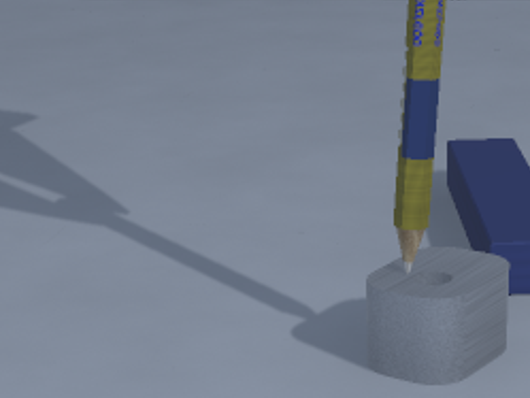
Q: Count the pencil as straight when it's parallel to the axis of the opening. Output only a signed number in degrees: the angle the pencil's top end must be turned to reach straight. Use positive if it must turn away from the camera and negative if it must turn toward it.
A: -4
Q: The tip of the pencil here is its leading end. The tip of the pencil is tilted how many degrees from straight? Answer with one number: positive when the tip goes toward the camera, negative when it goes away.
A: +4°
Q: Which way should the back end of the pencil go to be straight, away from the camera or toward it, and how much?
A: Toward the camera, 4 degrees.
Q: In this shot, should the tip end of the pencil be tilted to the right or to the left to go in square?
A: It should be tilted to the right.
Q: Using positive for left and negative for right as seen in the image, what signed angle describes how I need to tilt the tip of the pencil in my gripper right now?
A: -4°
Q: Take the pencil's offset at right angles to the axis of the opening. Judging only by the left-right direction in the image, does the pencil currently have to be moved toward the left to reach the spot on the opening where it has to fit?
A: No
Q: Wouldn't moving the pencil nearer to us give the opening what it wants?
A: Yes
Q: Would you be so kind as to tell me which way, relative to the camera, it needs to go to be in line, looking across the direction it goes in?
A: Toward the camera
